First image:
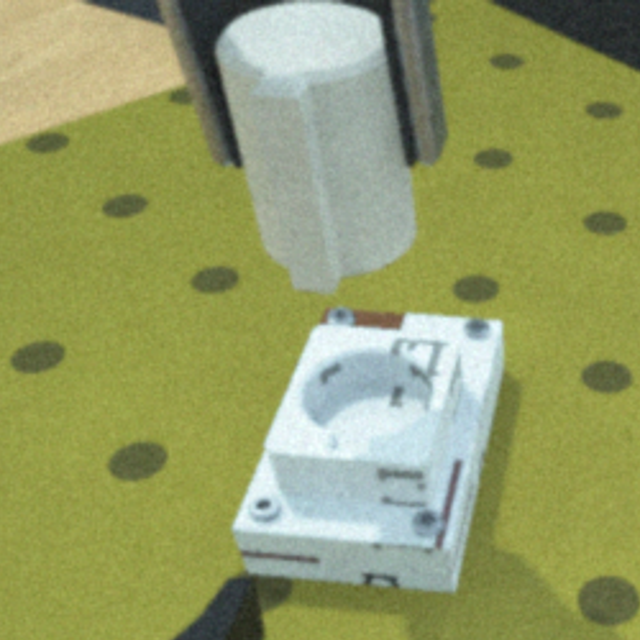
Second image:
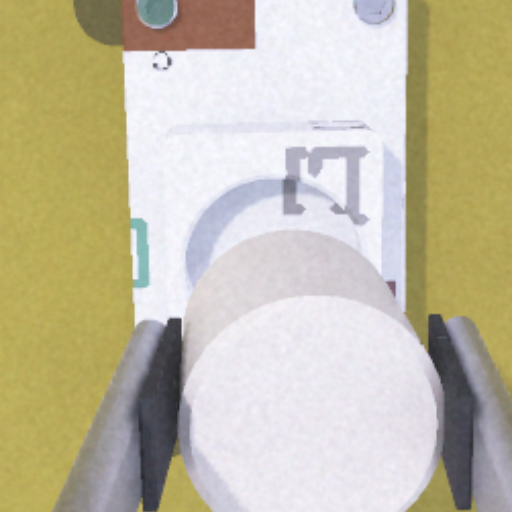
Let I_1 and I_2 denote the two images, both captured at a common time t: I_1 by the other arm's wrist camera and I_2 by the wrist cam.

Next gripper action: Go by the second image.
It's lined up and straight, so slide it straight in.
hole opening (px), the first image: [367, 390]
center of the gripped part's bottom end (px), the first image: [340, 238]
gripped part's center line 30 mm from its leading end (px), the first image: [310, 62]
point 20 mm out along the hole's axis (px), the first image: [353, 309]
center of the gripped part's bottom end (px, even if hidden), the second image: [290, 333]
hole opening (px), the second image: [274, 267]
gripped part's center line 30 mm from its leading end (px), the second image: [310, 416]
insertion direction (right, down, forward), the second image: [-0.06, -0.23, 0.97]
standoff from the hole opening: 35.0 mm
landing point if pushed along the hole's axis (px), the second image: [274, 267]
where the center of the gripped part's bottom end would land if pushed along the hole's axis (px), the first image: [367, 390]
